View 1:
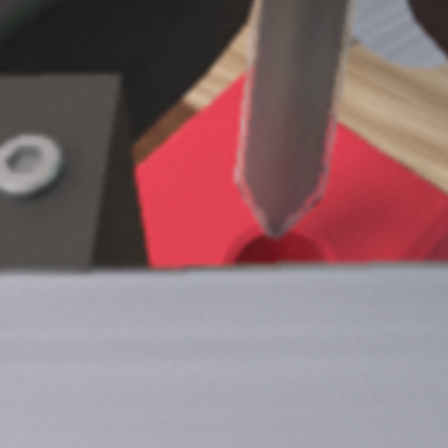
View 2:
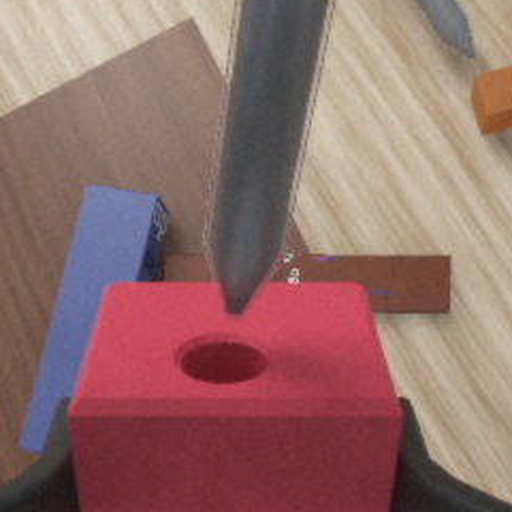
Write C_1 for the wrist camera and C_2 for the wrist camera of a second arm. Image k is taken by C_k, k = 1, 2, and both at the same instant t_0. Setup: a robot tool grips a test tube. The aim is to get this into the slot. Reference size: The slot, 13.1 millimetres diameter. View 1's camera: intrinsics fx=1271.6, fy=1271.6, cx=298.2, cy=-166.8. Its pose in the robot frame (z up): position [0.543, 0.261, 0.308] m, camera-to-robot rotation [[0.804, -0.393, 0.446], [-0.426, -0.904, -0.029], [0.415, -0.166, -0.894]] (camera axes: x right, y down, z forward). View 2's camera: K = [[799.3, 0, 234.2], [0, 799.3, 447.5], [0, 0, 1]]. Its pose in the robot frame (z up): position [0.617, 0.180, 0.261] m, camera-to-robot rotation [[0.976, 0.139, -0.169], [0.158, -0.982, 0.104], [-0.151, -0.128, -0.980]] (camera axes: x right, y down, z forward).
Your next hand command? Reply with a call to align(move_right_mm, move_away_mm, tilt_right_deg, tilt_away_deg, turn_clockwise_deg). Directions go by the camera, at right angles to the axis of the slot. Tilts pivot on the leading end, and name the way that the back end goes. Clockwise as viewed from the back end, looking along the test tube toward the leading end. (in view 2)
align(-1.4, -1.7, -8, 3, 0)
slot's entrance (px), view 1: [279, 269]
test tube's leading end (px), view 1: [274, 229]
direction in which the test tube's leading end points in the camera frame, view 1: [-0.10, 0.81, 0.57]
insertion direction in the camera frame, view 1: [0.03, 0.77, 0.64]
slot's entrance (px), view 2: [224, 356]
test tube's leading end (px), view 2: [233, 315]
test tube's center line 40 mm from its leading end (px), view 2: [283, 13]
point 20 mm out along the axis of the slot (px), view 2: [223, 227]
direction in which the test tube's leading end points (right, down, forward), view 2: [-0.14, 0.77, 0.63]
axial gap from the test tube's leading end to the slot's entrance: 6 mm
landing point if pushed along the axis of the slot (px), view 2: [233, 351]
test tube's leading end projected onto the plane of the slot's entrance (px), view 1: [276, 255]
